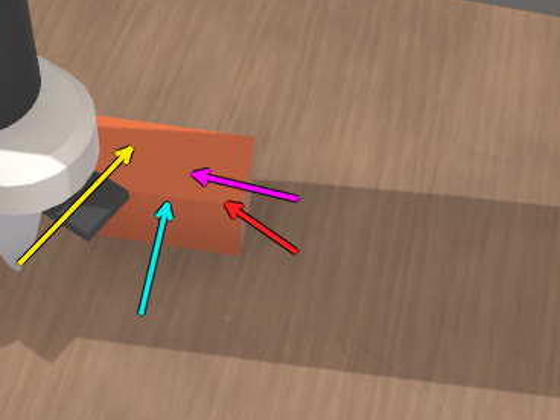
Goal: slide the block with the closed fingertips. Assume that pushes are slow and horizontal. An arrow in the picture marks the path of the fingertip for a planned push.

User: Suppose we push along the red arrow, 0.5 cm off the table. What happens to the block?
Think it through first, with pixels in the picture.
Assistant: The push goes from [295, 251] to [227, 204].
In the picture, it goes mostly left.
The center of mass is at [168, 185]. Projected to the push's height, it's at [169, 204].
The push's line passes above the center of mass.
Pushing left, above the center of mass, turns it counterclockwise.
Answer: It slides, and turns counterclockwise by about 10° (seen from above).
